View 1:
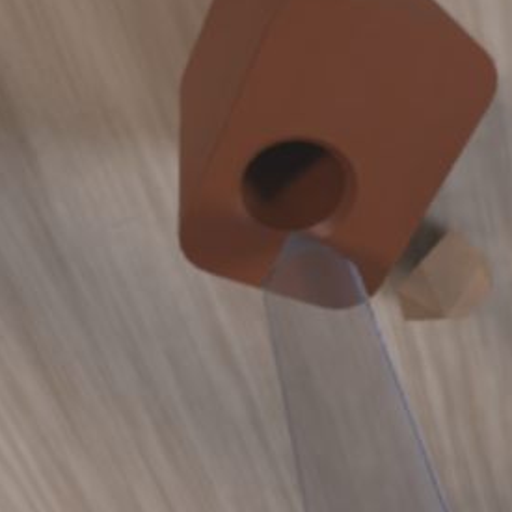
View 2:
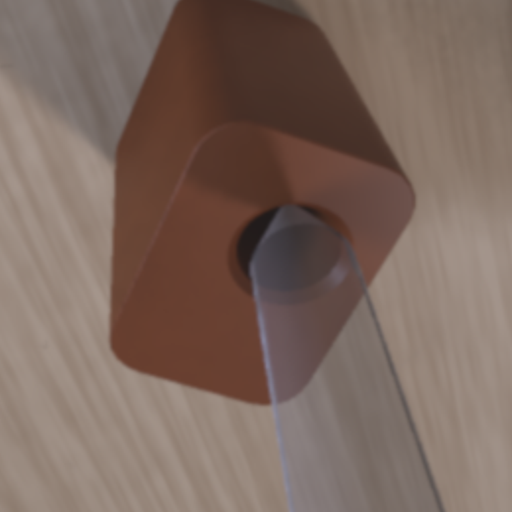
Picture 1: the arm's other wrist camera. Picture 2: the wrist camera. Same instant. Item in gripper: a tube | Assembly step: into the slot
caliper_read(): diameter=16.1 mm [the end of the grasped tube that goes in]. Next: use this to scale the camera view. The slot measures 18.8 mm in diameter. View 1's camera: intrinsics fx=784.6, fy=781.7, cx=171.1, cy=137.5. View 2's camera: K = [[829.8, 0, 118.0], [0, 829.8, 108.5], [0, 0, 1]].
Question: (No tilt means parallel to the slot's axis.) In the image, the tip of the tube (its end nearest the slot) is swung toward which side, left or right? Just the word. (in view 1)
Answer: left

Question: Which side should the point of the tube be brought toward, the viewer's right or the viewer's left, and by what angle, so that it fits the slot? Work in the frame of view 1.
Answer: The viewer's right, 2°

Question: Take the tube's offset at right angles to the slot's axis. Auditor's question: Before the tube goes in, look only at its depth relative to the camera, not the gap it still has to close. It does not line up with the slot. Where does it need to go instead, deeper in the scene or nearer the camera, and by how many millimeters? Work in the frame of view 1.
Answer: Nearer the camera, 9.4 mm

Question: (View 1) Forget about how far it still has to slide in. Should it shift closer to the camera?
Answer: Yes
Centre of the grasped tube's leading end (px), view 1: (297,240)
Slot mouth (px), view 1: (294,192)
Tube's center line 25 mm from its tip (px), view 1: (324,333)
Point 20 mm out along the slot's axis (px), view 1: (310,257)
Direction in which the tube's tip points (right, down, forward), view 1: [-0.02, -0.44, 0.90]
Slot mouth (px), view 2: (290,255)
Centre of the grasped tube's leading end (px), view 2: (289,214)
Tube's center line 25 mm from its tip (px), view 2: (314,312)
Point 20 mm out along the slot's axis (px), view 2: (312,333)
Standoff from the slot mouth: 1.3 mm
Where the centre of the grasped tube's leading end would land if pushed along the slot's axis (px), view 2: (288,210)
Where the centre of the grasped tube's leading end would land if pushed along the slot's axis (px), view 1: (297,236)
